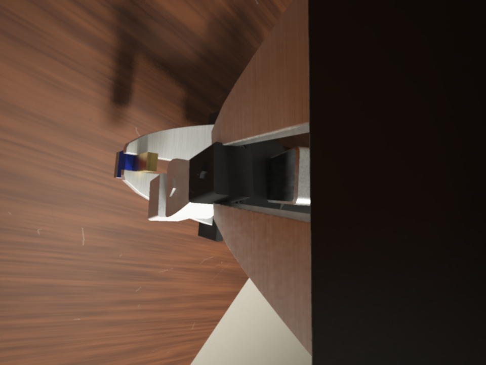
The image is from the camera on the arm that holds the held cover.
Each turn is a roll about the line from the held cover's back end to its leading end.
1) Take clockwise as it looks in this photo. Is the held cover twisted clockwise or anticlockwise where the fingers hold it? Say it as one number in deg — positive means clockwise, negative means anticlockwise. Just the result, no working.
+8.6
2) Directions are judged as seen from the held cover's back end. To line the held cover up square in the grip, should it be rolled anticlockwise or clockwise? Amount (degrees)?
anticlockwise, 8.6°
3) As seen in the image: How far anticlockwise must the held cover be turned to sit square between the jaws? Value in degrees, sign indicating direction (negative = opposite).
+8.6
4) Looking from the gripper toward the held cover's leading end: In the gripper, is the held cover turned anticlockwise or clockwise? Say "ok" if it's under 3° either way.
clockwise
